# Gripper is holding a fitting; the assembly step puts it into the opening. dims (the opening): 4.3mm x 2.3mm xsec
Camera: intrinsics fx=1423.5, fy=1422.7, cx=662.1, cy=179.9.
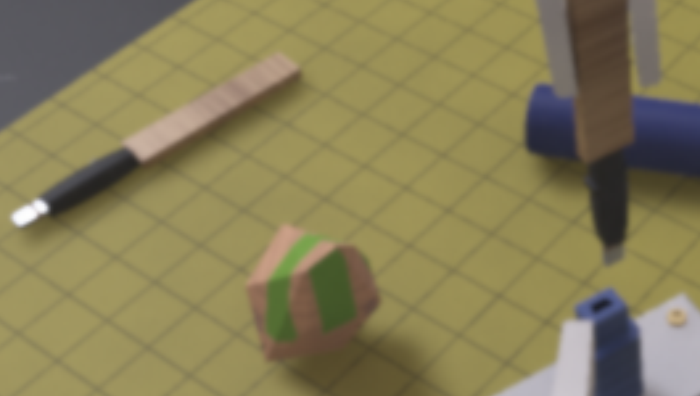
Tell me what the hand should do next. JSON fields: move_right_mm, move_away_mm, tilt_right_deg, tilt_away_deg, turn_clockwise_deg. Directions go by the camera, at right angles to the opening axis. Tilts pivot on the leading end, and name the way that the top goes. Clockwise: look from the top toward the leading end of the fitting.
{"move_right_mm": -2.8, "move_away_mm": -4.3, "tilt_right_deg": -1, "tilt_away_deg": 3, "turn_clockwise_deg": -2}
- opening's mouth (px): (601, 305)
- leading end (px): (612, 259)
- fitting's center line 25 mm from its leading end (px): (606, 163)
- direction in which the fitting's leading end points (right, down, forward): [0.01, 0.68, 0.74]
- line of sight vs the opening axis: 40.2°
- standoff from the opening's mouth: 0.0071 m
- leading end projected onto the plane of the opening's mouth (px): (614, 285)
